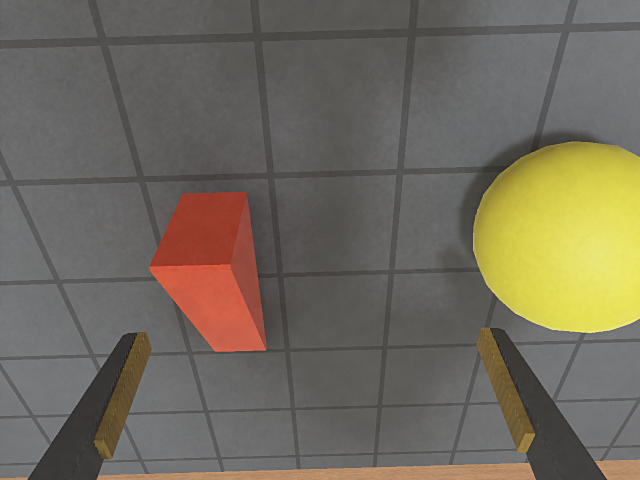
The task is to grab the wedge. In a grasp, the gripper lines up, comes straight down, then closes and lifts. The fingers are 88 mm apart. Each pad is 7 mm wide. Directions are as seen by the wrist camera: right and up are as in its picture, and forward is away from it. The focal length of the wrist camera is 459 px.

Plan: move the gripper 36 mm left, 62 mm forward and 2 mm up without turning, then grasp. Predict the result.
It's held firmly, and lifts cleanly.
